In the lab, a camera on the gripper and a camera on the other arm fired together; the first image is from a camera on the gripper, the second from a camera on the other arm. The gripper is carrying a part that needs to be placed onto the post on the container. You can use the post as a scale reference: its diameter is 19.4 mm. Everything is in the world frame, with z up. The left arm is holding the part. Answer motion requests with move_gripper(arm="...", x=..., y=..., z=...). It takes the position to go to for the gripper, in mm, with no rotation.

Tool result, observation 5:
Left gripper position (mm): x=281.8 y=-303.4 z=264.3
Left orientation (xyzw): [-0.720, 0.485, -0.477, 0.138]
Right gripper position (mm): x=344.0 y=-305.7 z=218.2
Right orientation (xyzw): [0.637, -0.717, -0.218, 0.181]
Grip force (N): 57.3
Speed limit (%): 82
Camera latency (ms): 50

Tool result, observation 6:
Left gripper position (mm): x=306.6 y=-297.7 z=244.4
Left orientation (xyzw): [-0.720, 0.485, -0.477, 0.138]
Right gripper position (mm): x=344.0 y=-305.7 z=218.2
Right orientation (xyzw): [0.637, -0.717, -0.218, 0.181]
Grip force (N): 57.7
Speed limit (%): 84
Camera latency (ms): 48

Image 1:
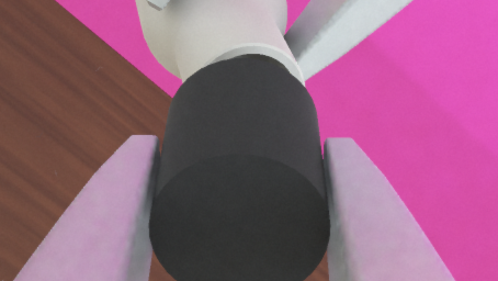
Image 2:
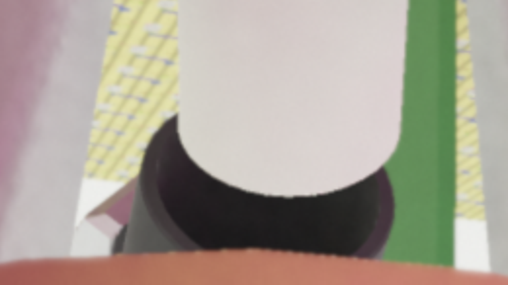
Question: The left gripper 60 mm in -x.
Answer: move_gripper(arm="left", x=246.6, y=-297.7, z=244.4)
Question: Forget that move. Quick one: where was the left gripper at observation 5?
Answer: x=281.8 y=-303.4 z=264.3
